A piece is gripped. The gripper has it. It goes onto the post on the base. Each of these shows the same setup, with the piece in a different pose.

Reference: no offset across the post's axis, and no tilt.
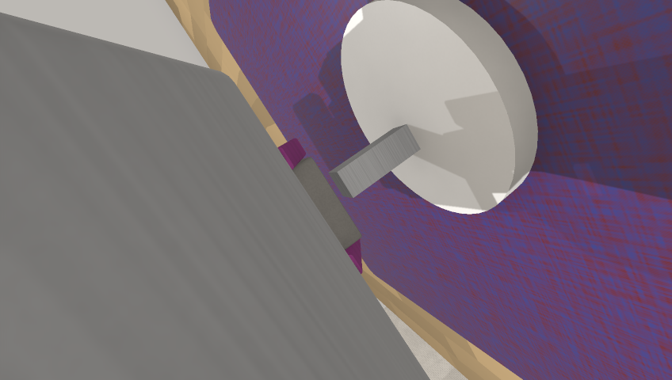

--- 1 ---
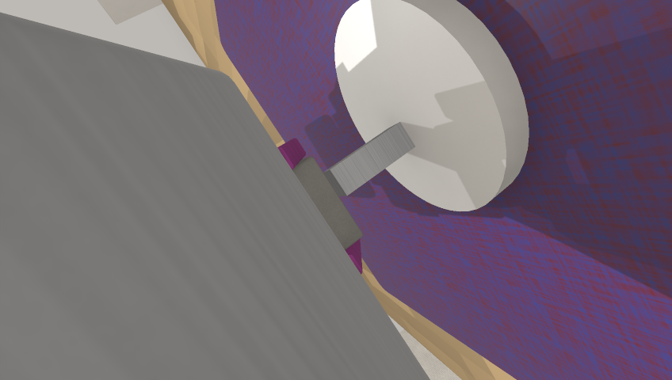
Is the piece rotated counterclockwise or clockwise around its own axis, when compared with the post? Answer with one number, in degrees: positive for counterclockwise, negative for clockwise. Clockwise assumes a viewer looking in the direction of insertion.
-5
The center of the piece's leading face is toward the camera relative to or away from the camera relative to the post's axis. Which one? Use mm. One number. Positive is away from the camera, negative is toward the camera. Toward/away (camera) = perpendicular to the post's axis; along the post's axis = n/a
0
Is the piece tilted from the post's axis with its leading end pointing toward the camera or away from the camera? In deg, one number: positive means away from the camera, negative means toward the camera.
+1
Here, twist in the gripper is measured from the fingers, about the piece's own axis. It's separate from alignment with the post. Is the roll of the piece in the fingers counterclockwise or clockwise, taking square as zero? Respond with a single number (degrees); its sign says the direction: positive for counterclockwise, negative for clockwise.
0
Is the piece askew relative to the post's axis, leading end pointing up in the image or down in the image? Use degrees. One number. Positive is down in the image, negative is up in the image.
-1
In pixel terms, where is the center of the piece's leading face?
[325, 195]
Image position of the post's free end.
[334, 183]
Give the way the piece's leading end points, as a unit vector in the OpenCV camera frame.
[0.78, -0.57, 0.25]
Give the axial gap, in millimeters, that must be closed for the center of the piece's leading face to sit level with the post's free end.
7 mm

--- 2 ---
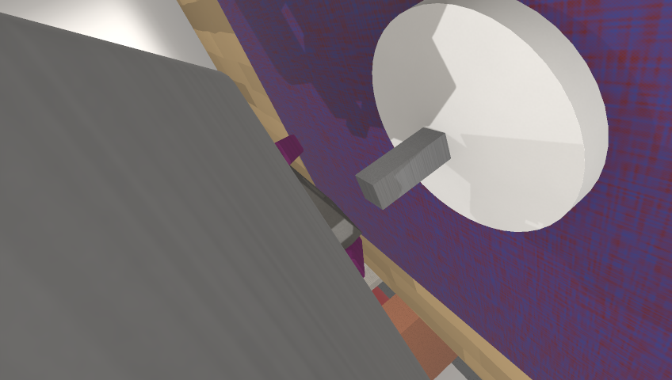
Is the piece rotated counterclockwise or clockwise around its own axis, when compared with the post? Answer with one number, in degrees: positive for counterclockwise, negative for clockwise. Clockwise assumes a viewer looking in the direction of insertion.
+6
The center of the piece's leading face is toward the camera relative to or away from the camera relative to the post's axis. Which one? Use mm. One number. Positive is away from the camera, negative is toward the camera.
+10
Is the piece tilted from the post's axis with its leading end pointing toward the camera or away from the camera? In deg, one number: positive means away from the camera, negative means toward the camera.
-15
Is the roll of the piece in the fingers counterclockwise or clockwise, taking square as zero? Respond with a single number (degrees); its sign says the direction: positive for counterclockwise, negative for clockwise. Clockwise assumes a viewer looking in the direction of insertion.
-17
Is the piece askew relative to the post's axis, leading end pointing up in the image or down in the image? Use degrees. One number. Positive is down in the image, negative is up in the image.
-13
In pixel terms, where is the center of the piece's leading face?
[318, 192]
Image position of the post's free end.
[368, 192]
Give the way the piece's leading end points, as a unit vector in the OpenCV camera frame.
[0.67, -0.75, -0.02]
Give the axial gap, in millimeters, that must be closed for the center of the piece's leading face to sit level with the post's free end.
17 mm

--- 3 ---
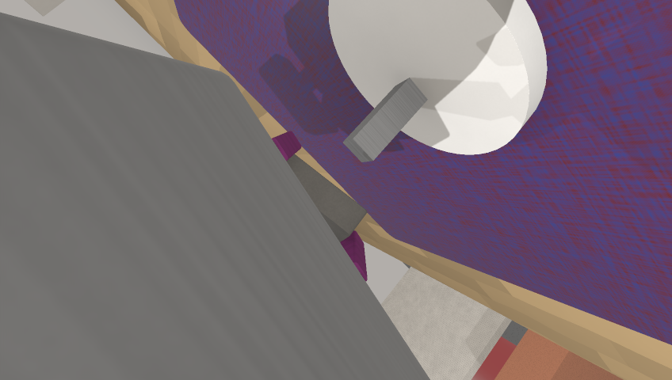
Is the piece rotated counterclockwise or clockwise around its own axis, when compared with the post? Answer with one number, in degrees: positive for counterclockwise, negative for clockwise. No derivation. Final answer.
+18
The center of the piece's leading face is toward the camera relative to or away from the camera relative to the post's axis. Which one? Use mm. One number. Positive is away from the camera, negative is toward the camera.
0
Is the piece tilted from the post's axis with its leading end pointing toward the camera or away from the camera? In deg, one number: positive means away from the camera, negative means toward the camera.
+5
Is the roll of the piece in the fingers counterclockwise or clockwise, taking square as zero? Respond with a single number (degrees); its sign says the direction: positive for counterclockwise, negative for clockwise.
+20
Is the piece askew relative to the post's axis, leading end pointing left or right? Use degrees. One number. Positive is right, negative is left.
-3
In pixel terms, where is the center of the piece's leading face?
[324, 192]
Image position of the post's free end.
[357, 151]
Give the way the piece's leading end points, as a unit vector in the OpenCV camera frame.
[0.61, -0.75, 0.27]
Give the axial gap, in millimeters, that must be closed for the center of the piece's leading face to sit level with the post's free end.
26 mm

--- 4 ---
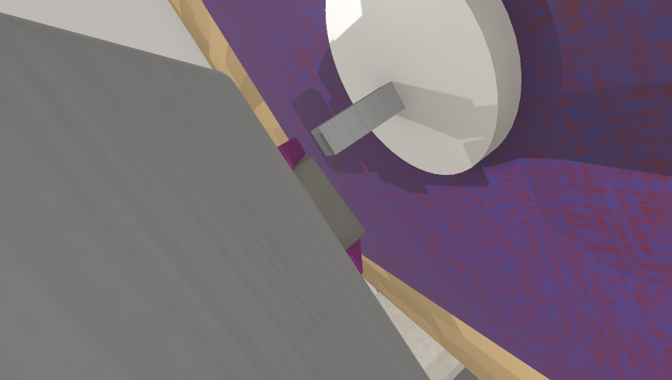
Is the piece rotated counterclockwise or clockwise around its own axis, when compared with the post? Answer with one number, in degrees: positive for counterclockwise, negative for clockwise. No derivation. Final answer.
+2
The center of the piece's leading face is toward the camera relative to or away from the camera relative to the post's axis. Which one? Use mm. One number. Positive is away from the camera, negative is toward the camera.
+3
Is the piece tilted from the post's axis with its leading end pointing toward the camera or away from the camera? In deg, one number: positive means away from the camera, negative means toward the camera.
+2
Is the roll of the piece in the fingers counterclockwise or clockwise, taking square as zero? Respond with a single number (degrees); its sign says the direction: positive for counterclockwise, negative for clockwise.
0
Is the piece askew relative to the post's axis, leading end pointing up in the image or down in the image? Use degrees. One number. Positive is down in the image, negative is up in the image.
-4
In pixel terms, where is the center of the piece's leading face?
[325, 194]
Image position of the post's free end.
[322, 142]
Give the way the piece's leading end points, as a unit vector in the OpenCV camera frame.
[0.75, -0.61, 0.27]
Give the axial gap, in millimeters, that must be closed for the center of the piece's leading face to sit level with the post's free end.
13 mm

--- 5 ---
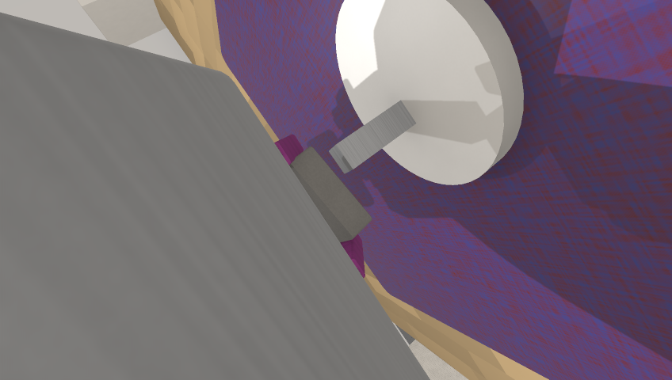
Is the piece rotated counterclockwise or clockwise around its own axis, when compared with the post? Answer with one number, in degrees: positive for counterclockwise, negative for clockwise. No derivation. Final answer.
+3
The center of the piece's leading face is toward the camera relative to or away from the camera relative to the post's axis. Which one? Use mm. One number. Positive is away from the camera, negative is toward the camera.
-3
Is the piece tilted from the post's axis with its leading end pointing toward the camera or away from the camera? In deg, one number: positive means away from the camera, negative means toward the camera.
+9
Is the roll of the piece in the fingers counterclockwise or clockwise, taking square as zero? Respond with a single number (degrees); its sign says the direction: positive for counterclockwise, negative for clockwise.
+11
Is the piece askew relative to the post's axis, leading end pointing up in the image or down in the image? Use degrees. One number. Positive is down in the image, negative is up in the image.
-4
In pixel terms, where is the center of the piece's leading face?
[327, 193]
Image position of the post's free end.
[340, 159]
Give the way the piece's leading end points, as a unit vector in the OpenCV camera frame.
[0.69, -0.60, 0.41]
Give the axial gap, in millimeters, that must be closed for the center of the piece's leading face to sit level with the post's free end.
16 mm
